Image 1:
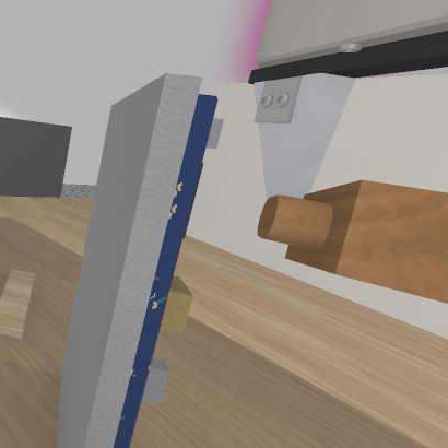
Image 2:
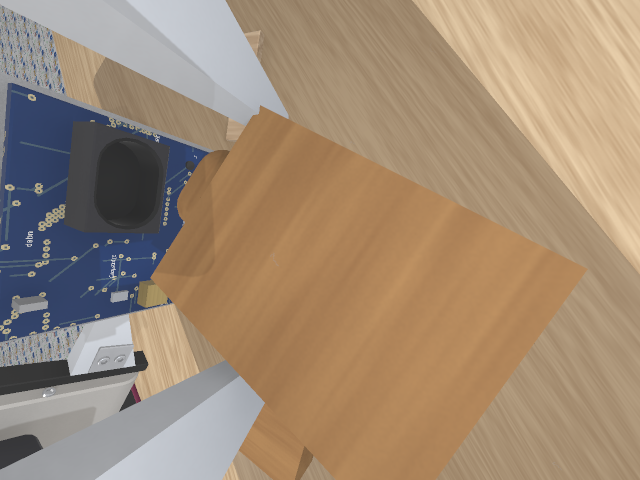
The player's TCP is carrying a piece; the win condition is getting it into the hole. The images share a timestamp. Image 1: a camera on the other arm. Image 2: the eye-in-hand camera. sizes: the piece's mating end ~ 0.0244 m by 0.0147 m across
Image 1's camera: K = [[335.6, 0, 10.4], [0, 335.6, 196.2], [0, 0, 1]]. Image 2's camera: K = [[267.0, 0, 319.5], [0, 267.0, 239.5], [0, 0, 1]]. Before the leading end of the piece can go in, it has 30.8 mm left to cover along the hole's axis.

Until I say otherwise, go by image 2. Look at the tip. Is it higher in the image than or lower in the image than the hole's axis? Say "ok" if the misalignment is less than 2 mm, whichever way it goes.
Higher
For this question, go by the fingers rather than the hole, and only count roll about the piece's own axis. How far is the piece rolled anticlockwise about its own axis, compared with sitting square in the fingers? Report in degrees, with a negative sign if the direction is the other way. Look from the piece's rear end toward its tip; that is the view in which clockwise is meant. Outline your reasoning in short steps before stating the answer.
Across its tip, its midline runs from (188, 219) to (229, 153)
Square in the fingers, that would run from (194, 220) to (223, 150)
So it's rolled about 12° clockwise
So: -12
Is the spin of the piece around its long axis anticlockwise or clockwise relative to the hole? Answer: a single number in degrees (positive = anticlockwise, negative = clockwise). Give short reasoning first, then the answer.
Across its tip, its midline runs from (188, 219) to (229, 153)
Matched to the hole, that would run from (194, 220) to (223, 150)
So it's rolled about 12° clockwise
So: -12
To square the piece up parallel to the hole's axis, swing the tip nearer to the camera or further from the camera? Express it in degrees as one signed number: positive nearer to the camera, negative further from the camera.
-1
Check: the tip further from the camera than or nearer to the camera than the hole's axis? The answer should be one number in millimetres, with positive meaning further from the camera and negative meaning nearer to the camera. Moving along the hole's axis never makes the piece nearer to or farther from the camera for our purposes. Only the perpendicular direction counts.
+4.3
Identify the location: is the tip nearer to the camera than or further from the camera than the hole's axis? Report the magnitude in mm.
Further, 4.3 mm
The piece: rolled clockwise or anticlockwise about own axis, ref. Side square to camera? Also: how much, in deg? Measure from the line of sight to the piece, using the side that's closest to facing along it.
Anticlockwise, 8°
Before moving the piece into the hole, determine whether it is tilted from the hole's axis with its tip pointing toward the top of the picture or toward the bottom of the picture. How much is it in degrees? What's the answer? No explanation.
Up, 20°
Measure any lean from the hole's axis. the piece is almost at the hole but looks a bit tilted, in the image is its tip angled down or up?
its tip is angled up.
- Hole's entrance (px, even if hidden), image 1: (177, 191)
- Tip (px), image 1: (266, 216)
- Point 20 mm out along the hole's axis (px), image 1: (241, 201)
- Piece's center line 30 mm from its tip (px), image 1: (390, 242)
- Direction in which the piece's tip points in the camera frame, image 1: [-0.86, -0.23, 0.46]
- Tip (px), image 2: (208, 186)
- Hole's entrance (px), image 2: (131, 185)
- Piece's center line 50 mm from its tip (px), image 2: (344, 287)
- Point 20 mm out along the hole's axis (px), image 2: (169, 192)
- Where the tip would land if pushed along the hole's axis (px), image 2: (146, 176)
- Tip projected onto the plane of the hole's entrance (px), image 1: (170, 201)
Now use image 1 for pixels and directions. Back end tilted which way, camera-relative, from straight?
Toward the camera.
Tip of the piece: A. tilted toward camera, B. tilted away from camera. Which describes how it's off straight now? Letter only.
B
